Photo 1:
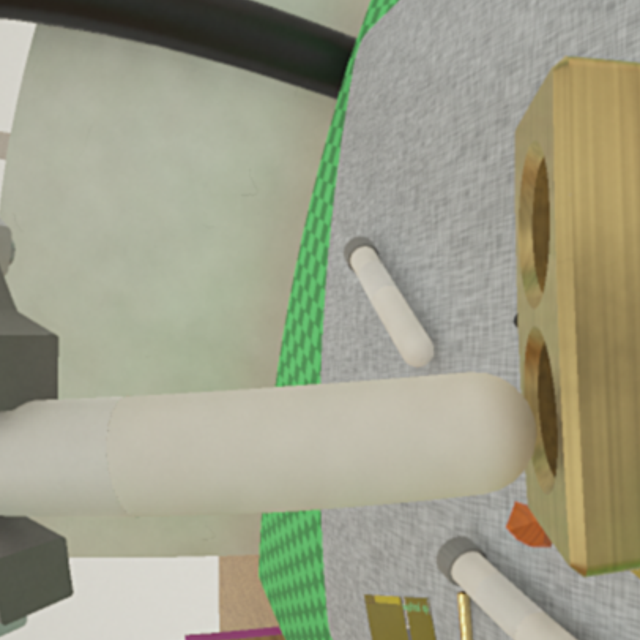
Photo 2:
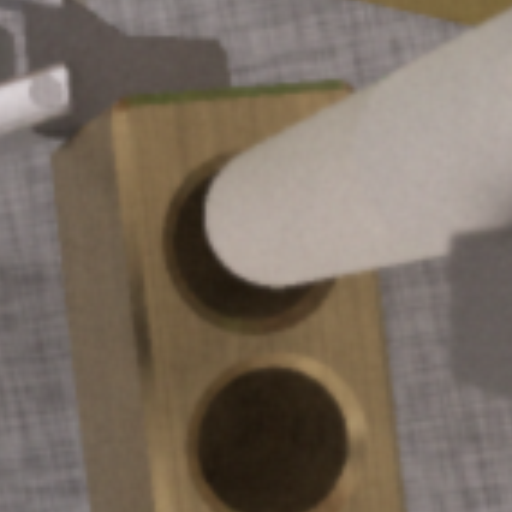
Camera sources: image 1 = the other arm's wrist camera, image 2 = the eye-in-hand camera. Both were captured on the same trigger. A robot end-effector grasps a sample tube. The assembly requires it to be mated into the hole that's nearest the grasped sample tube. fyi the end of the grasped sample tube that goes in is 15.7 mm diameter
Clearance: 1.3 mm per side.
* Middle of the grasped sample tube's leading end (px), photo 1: x=534, y=427
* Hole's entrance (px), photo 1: x=538, y=410
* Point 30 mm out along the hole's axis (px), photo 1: x=305, y=422
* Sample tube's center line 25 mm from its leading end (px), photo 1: x=341, y=445
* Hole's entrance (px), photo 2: x=254, y=241
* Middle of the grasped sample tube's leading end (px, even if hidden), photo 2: x=256, y=222
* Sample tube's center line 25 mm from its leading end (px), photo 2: x=327, y=197
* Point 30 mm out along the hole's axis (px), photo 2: x=337, y=227
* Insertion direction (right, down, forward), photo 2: [-0.29, 0.17, 0.94]
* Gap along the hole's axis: 0.6 mm
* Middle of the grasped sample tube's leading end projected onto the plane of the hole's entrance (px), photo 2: x=255, y=222
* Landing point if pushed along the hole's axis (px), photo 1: x=539, y=426

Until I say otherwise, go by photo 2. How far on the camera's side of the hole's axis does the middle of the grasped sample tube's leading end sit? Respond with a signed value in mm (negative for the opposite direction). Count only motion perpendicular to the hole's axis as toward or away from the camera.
-0.5

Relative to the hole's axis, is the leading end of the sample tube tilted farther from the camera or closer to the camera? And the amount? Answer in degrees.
1° closer

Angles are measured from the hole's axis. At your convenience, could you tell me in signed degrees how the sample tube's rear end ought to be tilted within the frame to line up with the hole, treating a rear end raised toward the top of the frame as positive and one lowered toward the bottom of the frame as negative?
-2°

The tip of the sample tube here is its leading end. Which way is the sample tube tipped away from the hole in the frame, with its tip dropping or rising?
dropping
